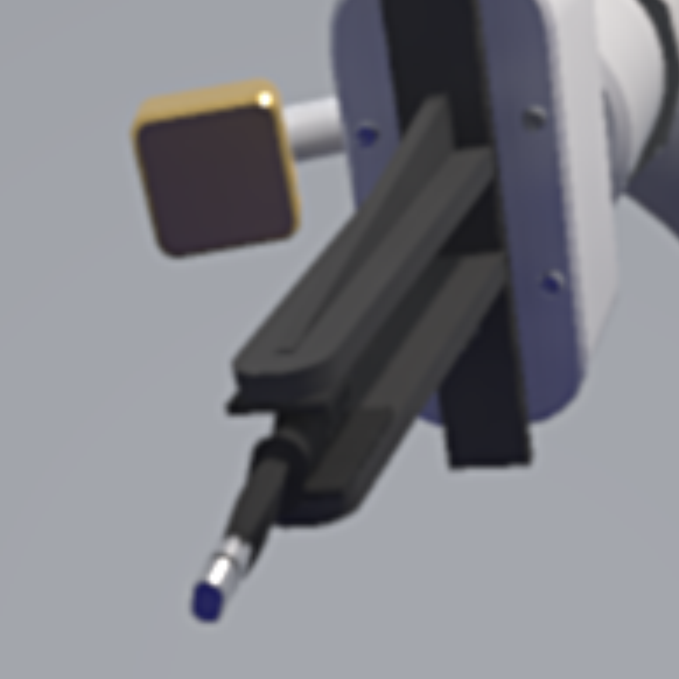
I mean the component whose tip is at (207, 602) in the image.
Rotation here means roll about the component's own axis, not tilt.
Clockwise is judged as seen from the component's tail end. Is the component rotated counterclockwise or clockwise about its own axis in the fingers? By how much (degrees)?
Counterclockwise, 23°
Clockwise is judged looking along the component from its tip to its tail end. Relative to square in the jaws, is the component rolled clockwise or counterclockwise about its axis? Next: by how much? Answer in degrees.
Clockwise, 23°
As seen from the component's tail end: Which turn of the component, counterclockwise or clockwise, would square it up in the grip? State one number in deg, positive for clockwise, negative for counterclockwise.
+23
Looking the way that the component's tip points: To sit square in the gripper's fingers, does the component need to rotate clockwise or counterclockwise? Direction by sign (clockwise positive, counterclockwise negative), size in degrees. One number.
+23
